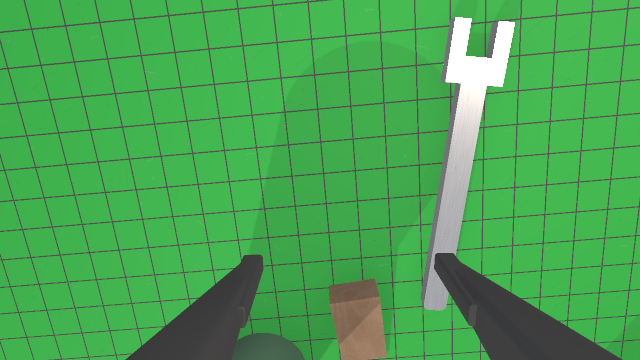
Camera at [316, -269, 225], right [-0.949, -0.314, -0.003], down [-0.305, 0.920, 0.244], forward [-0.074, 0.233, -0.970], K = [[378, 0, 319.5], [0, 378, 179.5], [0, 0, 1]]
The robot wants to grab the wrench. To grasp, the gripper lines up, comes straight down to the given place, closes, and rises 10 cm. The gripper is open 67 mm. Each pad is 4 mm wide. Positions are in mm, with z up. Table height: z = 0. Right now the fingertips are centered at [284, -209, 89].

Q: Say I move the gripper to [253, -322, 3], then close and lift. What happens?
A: It's held firmly, and lifts cleanly.
